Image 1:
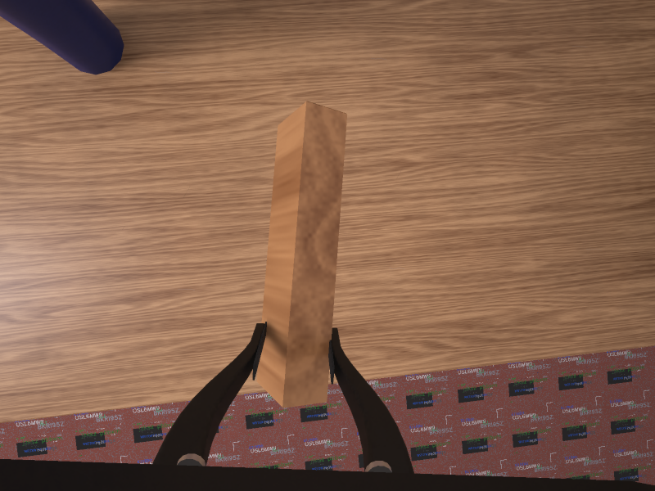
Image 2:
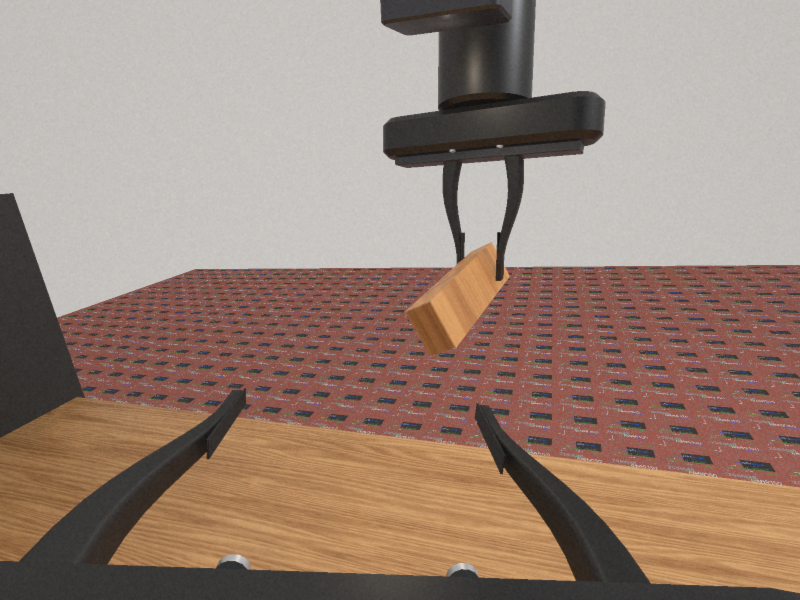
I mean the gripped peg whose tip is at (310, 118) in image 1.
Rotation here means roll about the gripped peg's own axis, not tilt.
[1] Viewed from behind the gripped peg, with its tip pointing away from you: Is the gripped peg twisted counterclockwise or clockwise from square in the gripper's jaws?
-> clockwise

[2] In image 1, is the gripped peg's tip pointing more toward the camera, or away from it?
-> away
